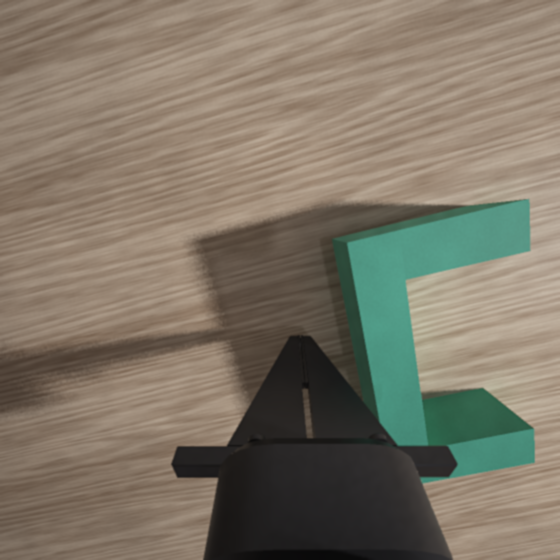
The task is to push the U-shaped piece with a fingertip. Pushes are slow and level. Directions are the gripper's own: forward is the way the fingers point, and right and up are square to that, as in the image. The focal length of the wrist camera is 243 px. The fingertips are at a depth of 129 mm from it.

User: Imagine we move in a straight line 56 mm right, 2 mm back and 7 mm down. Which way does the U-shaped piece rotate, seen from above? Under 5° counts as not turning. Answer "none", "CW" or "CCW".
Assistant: none
